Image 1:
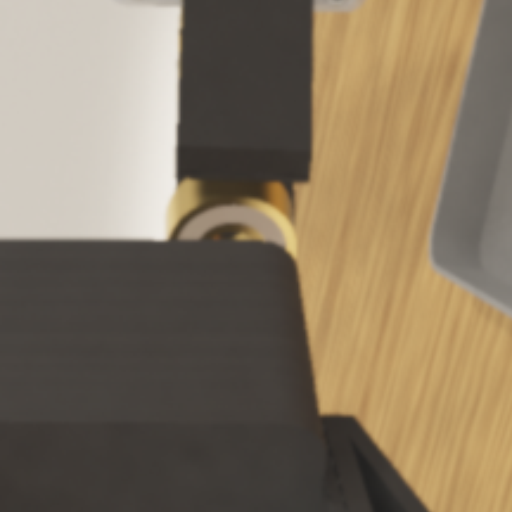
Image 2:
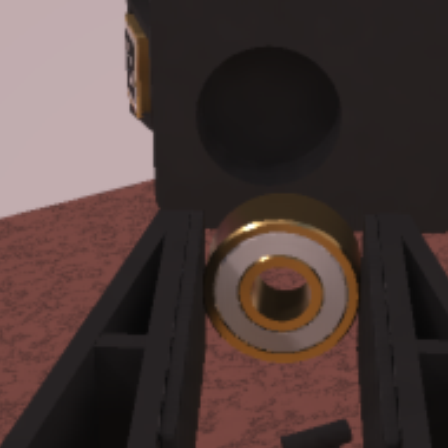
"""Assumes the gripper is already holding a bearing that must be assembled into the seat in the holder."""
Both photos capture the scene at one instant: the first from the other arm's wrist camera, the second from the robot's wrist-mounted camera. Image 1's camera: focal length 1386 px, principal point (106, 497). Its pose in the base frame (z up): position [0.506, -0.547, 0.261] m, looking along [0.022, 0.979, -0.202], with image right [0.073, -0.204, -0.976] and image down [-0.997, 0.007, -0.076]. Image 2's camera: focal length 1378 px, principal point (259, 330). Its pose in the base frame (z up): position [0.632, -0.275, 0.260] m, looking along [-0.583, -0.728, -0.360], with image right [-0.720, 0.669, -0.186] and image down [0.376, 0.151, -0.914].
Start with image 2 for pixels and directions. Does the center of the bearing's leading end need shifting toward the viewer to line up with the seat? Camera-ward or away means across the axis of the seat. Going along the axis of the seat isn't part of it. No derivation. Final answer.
Yes

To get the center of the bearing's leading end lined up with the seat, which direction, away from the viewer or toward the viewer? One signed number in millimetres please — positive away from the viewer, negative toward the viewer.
-8.9

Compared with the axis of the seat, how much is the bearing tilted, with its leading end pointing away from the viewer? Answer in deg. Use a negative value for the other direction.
0
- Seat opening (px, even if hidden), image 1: (162, 342)
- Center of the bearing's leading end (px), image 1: (230, 252)
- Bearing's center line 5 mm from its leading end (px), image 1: (229, 228)
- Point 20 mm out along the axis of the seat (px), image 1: (159, 242)
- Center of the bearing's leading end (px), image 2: (284, 264)
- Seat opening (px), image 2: (268, 117)
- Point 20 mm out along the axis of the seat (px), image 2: (265, 181)
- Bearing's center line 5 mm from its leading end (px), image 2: (282, 284)
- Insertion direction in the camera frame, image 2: [0.02, -0.47, 0.88]
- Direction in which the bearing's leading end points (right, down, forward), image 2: [0.08, -0.47, 0.88]
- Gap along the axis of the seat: 21.3 mm
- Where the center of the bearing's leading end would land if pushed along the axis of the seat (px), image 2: (286, 188)
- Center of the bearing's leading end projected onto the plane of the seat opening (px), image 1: (240, 358)

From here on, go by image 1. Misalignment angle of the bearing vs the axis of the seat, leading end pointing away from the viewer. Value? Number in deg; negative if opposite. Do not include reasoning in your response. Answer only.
3

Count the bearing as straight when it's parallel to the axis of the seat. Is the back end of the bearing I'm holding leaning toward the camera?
Yes.
